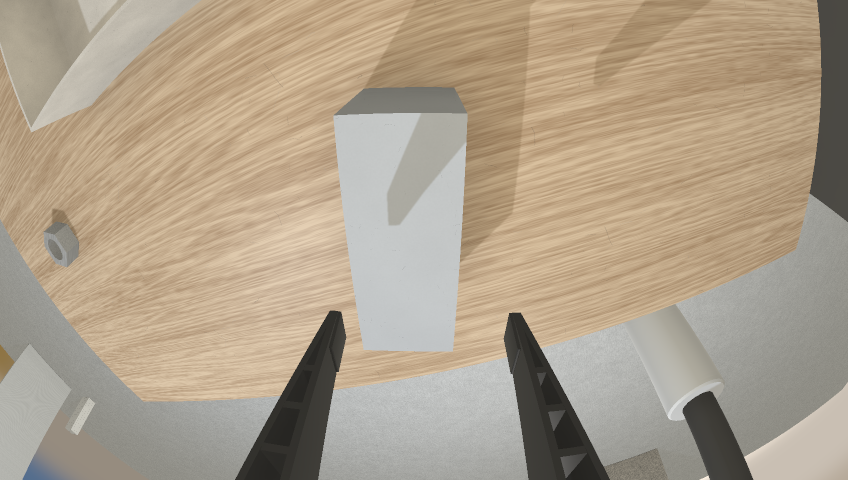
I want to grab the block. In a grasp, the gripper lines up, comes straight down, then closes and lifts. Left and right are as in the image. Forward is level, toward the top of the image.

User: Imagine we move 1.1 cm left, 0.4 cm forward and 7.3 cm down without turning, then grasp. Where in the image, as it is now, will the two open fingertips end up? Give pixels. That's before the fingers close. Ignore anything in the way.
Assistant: [348, 220] and [462, 220]

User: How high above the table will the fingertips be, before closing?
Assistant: 3.3 cm

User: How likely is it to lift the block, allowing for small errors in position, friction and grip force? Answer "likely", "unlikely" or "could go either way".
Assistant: likely

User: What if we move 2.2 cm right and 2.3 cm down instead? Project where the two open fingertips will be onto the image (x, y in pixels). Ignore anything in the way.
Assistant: [405, 287] and [546, 287]

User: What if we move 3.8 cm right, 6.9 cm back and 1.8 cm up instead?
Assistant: [440, 449] and [562, 440]
